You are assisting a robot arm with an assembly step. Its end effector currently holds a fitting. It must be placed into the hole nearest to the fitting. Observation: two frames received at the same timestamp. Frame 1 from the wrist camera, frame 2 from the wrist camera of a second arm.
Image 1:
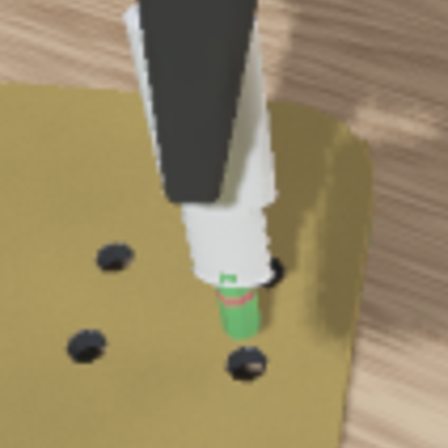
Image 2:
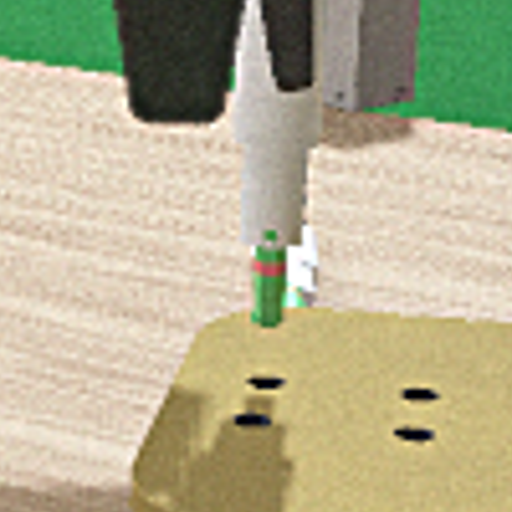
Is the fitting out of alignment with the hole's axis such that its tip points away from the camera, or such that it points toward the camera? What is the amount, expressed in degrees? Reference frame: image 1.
0°
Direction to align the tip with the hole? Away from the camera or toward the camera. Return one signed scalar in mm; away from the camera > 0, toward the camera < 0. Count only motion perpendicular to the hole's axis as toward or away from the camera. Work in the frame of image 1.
0.1
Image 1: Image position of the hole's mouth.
x=246, y=363
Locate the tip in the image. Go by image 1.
x=241, y=325
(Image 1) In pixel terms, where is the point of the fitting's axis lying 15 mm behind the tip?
x=229, y=250
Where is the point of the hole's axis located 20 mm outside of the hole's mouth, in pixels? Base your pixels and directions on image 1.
x=231, y=269
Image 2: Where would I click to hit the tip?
x=267, y=322
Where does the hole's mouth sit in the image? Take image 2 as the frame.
x=266, y=382
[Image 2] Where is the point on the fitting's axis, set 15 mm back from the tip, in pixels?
x=272, y=215
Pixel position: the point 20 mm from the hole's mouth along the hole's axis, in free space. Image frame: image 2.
x=272, y=241
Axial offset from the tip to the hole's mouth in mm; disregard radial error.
8.6 mm
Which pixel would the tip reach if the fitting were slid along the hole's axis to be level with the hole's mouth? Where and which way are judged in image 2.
x=265, y=382
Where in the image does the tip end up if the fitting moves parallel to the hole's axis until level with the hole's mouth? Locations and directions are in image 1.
x=247, y=364
